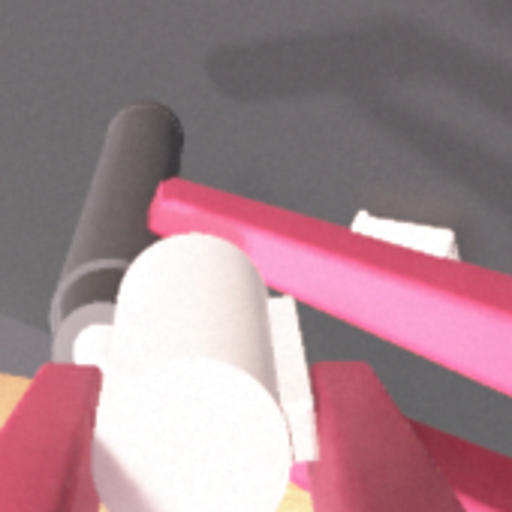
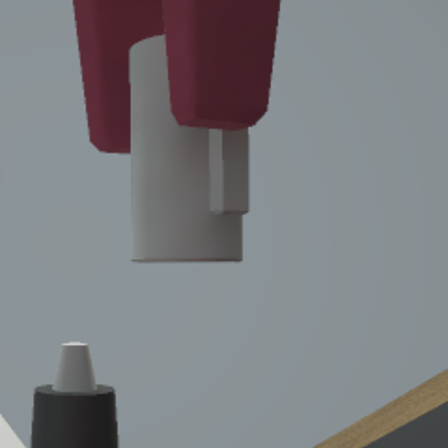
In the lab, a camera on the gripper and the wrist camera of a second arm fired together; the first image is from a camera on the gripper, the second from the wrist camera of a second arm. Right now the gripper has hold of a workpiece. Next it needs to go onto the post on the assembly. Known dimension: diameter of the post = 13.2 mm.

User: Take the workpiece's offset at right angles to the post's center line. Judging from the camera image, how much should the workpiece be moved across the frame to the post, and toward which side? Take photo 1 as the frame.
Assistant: 10 mm toward the left
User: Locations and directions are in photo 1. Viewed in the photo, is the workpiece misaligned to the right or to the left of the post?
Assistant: Right
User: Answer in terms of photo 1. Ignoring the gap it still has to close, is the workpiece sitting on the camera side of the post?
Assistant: Yes
